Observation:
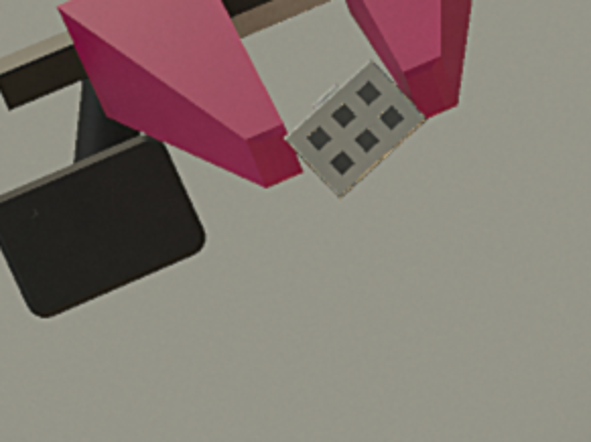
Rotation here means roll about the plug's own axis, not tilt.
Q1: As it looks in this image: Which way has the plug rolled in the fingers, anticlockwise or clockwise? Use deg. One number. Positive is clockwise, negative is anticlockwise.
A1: -19

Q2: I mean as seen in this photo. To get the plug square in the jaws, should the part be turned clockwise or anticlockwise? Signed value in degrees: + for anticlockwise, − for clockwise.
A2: -19
